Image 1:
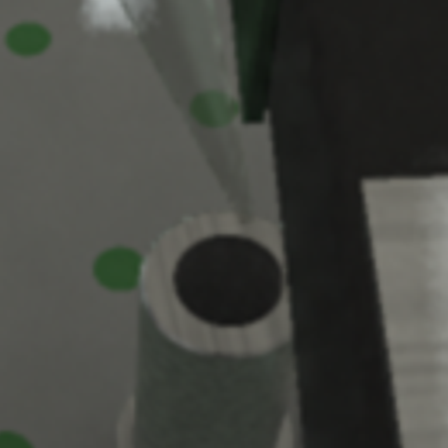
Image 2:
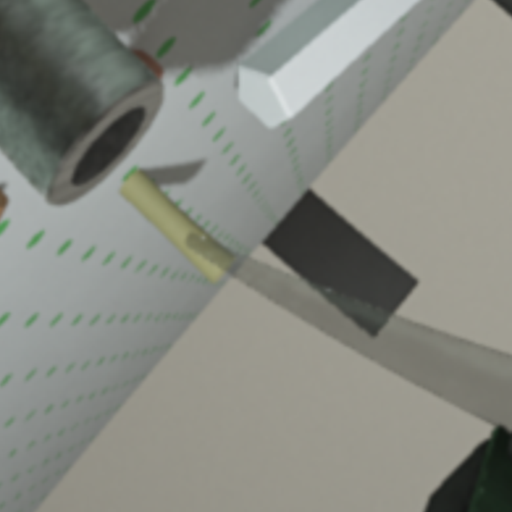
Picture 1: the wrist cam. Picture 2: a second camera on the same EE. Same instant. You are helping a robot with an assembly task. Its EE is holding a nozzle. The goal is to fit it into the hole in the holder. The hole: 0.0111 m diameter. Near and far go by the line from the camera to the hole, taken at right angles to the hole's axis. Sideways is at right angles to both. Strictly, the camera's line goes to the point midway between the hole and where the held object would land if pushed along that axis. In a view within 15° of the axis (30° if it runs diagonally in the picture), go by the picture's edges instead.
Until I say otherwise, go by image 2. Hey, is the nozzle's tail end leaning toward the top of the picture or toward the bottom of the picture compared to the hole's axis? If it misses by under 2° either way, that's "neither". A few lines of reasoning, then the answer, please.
Tip at (188, 238)
30 mm back along its center line: (466, 374)
If it were straight, that would be at (426, 437)
The difference has a component of 73.3 px toward the top of the picture
At about 9.94 px/mm, that's 73.3 / 9.94 = 7.4 mm
Its tail end leans asin(7.4 / 30) = 14° that way, so its tip points toward the bottom of the picture
Answer: up
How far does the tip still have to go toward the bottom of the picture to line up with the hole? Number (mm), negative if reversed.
-1.1
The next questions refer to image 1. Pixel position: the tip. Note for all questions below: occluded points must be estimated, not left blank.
(247, 217)
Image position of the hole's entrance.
(228, 279)
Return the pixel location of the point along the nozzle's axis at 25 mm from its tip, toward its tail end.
(182, 39)
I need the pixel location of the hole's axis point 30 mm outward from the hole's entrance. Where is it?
(255, 83)
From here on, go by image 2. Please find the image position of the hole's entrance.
(109, 146)
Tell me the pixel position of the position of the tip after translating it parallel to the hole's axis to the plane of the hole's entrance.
(101, 153)
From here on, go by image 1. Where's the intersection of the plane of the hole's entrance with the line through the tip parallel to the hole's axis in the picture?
(236, 287)
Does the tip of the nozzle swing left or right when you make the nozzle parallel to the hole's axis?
left
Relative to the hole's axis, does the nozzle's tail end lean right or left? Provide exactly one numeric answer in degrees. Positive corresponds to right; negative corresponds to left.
-16
